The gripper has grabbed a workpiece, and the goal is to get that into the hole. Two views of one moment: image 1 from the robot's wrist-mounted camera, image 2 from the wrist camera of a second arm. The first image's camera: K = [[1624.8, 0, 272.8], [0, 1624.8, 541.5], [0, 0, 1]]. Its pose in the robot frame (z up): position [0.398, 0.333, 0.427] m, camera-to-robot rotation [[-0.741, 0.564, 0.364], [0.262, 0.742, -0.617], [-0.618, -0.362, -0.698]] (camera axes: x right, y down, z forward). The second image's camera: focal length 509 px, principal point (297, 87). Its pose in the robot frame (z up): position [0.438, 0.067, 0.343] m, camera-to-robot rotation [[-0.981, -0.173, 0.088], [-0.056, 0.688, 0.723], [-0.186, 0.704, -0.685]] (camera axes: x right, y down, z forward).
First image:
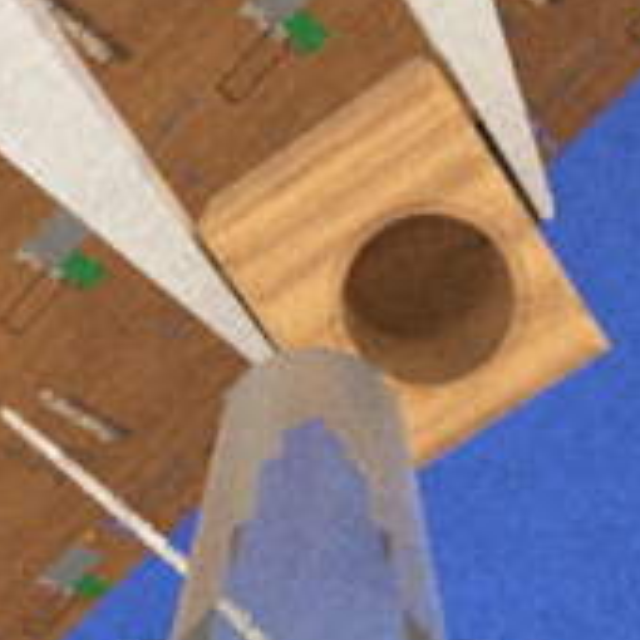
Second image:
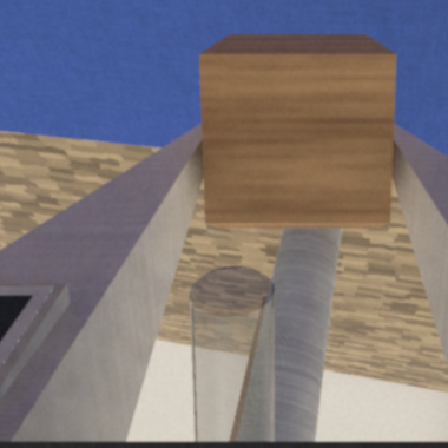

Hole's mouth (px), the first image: (429, 303)
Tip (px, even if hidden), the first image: (313, 435)
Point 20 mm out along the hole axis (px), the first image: (440, 331)
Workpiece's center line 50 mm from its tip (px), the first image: (310, 577)
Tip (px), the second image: (232, 286)
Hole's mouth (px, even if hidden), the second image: (304, 186)
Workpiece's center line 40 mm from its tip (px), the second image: (234, 414)
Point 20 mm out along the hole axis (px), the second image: (304, 258)
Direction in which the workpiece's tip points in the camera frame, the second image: [0.01, -0.98, -0.19]
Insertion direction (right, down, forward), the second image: [0.00, -0.98, -0.19]
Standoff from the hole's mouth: 28.6 mm
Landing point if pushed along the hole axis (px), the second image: (229, 185)
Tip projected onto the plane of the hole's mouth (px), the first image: (312, 383)
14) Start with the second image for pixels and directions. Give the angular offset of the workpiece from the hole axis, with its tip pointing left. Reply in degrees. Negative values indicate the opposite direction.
-1
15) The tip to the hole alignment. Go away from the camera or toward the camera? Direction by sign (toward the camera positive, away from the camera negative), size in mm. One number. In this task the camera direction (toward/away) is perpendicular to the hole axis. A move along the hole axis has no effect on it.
1.6
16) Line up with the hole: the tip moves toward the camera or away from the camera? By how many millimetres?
Toward, 1.6 mm
